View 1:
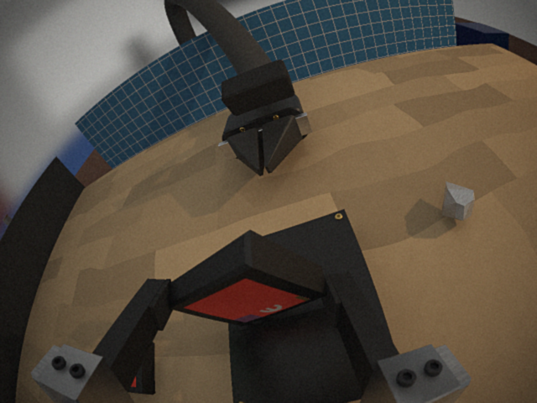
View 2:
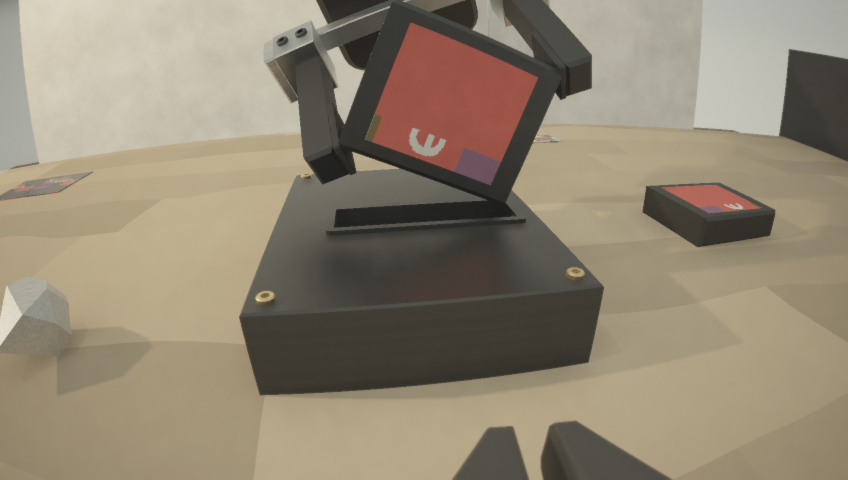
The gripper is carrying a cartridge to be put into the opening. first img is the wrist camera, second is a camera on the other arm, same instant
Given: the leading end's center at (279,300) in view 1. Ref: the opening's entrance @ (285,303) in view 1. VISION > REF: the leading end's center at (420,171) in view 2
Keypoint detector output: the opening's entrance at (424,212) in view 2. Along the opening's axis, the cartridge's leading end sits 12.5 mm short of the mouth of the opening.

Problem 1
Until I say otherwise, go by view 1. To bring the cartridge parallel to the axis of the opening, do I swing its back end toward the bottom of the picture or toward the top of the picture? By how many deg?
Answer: Up, 3 deg

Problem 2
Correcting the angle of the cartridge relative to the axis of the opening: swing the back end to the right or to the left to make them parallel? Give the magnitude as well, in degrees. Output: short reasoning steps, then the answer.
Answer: Leading end at (279,300)
30 mm back along its center line: (231,286)
If it were straight, that would be at (255,278)
The difference has a component of 26.2 px to the left
At about 2.28 px/mm, that's 26.2 / 2.28 = 11.5 mm
Its back end leans asin(11.5 / 30) = 23° that way, so its leading end points to the right
Answer: Right, 23 deg

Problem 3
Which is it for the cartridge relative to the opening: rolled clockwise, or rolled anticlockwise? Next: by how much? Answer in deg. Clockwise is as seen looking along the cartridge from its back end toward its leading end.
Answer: Clockwise, 1 deg

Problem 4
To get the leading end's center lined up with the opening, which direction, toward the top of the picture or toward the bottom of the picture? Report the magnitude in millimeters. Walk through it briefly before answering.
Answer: Leading end at (279,300), opening at (285,303)
Gap along the axis ≈ 12.5 mm
Pushed straight in, it lands at (287,307)
Its miss has a component of 4.3 px toward the bottom of the picture
Scale that way ≈ 1.73 px/mm
Offset = 4.3 / 1.73 = 2.5 mm
Answer: Up, 2.5 mm

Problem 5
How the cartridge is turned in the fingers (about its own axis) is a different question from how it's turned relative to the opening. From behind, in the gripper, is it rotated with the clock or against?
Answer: against
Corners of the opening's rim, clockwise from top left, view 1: (238,300), (332,276), (339,302), (239,326)
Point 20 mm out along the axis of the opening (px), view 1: (272,291)
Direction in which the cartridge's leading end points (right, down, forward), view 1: [0.69, 0.46, 0.57]
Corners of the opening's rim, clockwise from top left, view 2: (335,209), (502,199), (517,216), (333,227)
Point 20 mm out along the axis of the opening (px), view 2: (423,150)
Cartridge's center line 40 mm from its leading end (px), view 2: (470,51)
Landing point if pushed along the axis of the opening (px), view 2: (421,209)

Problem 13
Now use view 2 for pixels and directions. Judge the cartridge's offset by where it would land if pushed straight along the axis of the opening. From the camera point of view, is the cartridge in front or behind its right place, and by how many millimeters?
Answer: Behind, 2.5 mm

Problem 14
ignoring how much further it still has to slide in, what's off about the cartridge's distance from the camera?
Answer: it's too far
